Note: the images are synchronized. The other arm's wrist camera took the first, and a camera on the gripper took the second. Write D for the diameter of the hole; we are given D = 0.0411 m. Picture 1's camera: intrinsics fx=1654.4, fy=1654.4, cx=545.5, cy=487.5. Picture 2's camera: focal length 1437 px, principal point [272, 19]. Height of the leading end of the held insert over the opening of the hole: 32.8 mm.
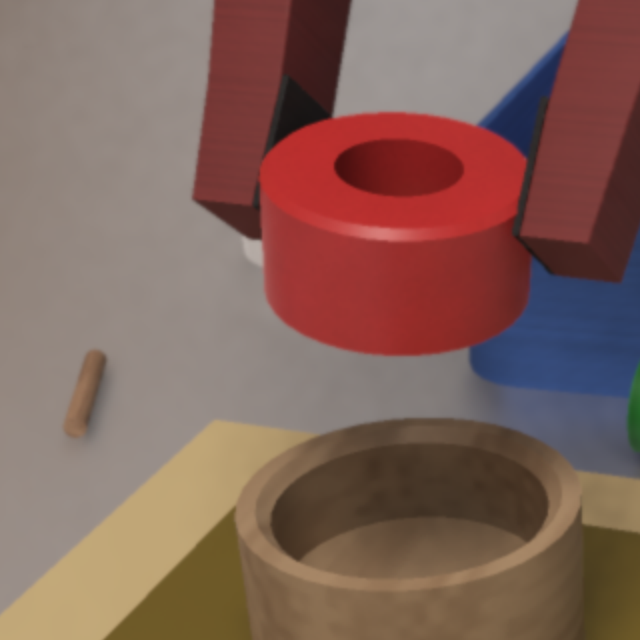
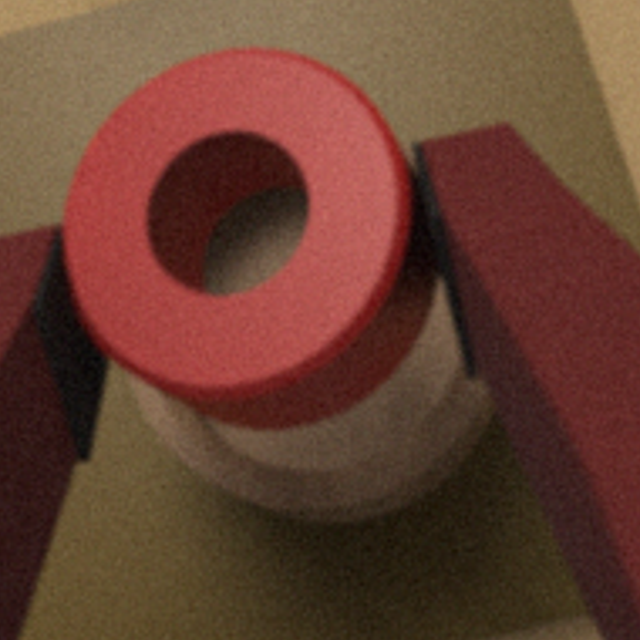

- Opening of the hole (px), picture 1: [409, 496]
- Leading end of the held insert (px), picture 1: [397, 285]
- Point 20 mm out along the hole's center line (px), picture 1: [399, 373]
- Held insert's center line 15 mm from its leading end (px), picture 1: [399, 186]
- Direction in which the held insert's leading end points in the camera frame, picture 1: [-0.06, 0.80, 0.60]
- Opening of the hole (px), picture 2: [308, 305]
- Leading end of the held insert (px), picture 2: [276, 260]
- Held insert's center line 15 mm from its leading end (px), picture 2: [235, 219]
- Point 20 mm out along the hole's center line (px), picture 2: [289, 272]
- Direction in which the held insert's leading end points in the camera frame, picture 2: [0.28, 0.42, 0.86]
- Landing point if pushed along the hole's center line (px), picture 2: [311, 317]
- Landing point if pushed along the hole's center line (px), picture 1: [413, 491]
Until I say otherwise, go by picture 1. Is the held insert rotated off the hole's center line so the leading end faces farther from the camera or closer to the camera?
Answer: Farther
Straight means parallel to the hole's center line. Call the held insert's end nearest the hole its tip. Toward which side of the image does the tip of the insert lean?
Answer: Left
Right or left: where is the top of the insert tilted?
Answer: right
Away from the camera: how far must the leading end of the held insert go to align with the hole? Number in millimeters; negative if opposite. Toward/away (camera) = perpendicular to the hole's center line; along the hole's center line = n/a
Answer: -1.4
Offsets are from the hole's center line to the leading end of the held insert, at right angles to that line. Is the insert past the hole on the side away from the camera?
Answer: Yes
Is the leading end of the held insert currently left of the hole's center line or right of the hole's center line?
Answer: Right
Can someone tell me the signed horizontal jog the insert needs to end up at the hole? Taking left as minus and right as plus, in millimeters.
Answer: -0.7 mm
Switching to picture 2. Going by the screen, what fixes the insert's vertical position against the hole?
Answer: Bring it higher
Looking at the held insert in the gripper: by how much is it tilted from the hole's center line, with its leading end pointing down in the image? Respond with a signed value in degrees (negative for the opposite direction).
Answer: 3
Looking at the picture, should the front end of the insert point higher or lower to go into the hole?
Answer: higher
